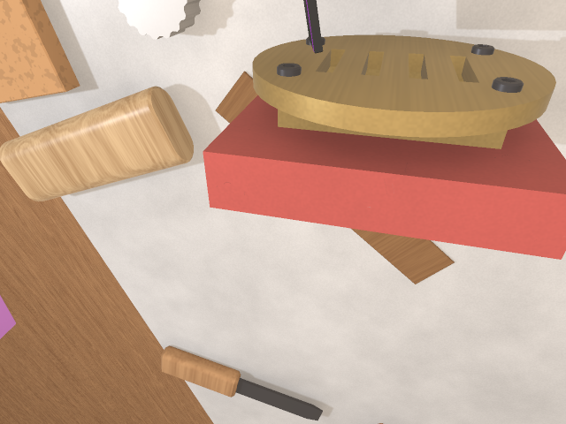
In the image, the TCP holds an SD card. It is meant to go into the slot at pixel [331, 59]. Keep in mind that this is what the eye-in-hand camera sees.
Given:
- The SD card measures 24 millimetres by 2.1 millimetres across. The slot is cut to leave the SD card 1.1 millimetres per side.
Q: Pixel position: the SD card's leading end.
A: [315, 45]
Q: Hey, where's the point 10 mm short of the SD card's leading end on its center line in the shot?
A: [309, 4]
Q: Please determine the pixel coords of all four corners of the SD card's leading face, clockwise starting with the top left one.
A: [309, 40], [316, 39], [323, 51], [314, 53]
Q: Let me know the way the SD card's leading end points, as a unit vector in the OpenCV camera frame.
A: [0.19, 0.85, 0.49]
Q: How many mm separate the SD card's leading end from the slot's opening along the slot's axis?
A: 4 mm
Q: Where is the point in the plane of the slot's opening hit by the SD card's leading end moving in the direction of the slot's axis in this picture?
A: [314, 61]
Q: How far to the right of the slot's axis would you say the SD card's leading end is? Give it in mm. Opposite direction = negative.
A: -5
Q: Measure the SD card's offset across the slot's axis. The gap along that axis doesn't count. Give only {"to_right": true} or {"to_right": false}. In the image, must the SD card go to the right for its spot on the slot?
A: {"to_right": true}
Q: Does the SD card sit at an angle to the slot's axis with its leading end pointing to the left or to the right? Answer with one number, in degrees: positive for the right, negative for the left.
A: 11
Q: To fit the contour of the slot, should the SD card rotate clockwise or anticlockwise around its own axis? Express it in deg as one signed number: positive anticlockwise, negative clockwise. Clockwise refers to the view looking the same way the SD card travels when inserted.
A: -15
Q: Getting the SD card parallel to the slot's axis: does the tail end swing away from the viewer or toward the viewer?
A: toward
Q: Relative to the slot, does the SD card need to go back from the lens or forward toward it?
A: Back from the lens, 3 mm.
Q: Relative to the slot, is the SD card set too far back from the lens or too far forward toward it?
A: Too far forward toward the lens, 3 mm.
